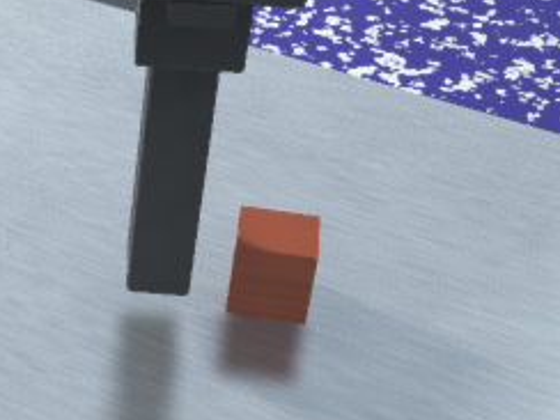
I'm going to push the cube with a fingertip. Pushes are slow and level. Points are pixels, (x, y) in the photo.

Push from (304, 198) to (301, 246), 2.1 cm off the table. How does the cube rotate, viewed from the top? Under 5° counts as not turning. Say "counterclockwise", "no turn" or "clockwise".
clockwise
